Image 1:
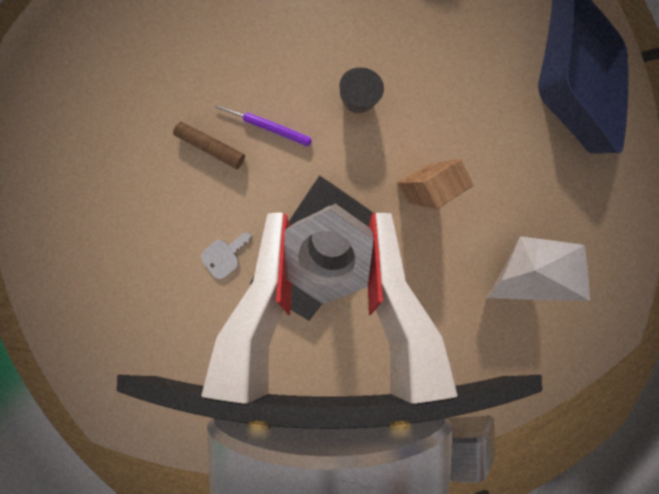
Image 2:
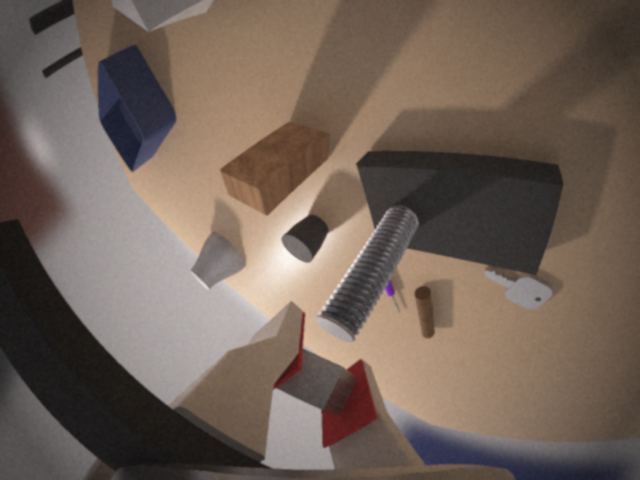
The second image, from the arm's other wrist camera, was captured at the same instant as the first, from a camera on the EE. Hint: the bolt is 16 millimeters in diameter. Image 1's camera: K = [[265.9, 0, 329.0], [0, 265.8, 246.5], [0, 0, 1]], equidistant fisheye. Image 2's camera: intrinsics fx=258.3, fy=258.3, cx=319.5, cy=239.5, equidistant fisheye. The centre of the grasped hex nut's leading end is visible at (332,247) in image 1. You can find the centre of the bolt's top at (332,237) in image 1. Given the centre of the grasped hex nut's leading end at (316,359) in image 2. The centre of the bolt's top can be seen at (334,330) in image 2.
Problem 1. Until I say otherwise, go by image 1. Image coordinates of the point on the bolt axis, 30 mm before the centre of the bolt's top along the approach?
(333,258)

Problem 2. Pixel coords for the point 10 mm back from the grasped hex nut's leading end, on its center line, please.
(328,255)

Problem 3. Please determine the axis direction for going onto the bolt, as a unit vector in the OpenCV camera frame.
[0.00, -0.22, 0.97]

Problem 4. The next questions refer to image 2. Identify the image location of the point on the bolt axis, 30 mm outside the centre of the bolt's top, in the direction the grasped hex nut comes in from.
(282,403)

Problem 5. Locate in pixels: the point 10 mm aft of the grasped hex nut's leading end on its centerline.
(302,386)

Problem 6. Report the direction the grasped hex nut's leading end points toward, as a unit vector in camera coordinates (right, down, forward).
[0.43, -0.75, 0.51]

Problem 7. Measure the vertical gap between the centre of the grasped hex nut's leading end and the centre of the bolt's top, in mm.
12.1

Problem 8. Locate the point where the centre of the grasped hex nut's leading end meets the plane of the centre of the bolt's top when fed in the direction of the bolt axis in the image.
(335,330)

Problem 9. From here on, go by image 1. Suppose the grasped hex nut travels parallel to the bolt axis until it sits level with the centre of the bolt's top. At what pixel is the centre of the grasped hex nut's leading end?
(331,239)

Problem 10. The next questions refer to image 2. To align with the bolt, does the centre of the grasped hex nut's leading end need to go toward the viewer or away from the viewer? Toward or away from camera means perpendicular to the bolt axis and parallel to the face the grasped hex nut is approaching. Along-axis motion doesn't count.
Away
